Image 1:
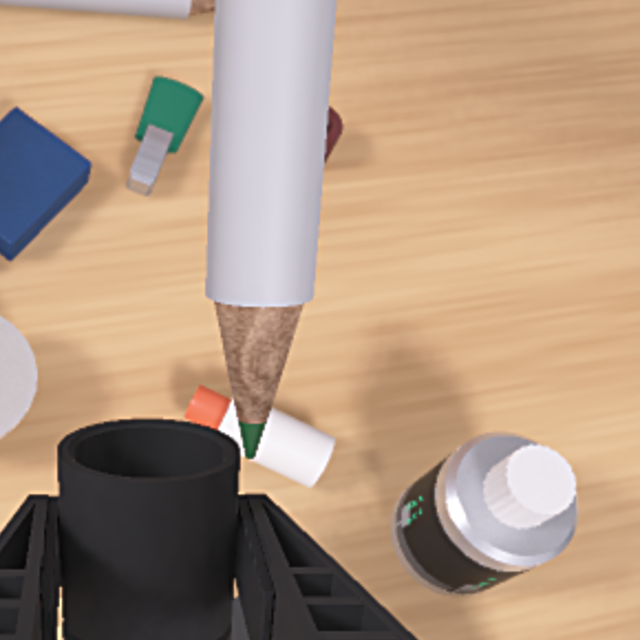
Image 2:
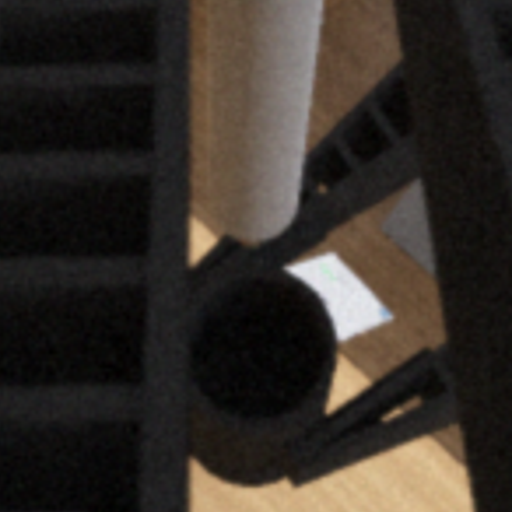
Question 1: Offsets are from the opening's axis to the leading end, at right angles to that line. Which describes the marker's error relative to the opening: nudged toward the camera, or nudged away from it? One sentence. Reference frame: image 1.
It's nudged toward the camera.

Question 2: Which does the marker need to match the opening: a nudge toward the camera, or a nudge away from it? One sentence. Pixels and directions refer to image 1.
It needs a nudge away from the camera.

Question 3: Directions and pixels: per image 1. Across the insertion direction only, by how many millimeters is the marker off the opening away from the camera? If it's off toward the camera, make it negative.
-5.9 mm

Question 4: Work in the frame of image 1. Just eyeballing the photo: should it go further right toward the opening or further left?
It should go further left.

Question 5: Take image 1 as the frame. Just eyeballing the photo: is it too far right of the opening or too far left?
It's too far right.
